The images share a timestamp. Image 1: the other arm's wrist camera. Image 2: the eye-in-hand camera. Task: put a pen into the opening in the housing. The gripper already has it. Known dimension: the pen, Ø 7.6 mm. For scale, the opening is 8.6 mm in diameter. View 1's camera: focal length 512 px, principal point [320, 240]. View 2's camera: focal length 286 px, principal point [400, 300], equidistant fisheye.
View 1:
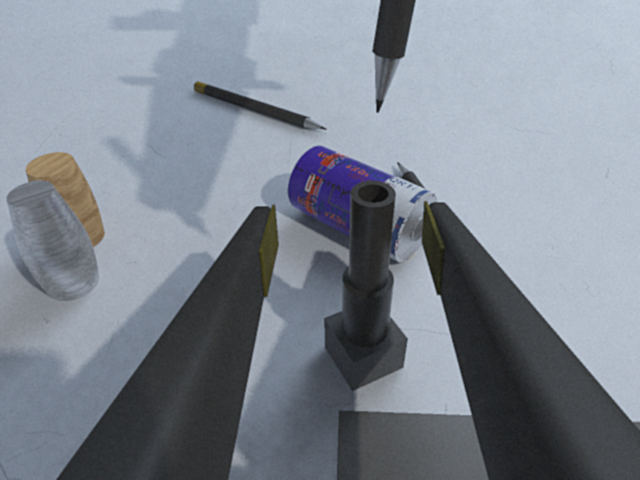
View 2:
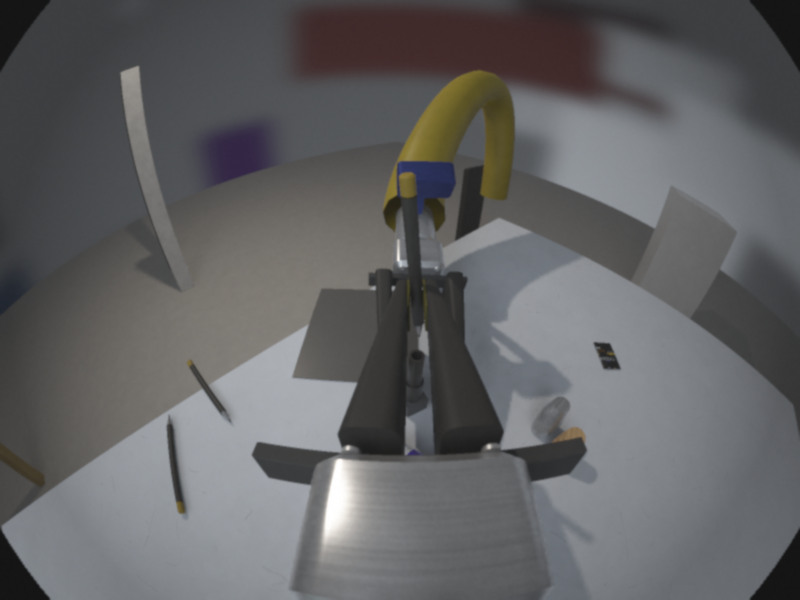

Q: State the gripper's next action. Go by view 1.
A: Tilt the pen's tail end 6° to the left and 2° toward the viewer, pivoting on its bottom. Move the pen 2 mm toward the viewer. Then slide it straight in.
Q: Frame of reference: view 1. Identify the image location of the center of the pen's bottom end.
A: [377, 112]
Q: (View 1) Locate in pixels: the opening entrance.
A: [373, 193]
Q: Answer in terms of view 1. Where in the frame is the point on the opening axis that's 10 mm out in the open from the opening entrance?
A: [375, 162]
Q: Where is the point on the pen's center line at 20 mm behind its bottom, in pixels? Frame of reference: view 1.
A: [392, 29]
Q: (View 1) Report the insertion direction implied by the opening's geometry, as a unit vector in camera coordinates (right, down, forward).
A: [0.02, 0.75, 0.66]
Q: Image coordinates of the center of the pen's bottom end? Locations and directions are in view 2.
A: [419, 337]
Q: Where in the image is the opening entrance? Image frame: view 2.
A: [417, 355]
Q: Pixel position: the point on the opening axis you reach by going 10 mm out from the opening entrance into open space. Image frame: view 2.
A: [417, 347]
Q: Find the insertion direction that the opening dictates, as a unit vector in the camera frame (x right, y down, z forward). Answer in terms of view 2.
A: [-0.02, 0.76, 0.65]
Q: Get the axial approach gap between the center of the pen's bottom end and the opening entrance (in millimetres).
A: 23 mm
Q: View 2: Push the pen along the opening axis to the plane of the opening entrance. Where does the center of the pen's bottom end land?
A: [417, 358]
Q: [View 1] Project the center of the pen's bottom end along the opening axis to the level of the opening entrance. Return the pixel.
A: [373, 188]
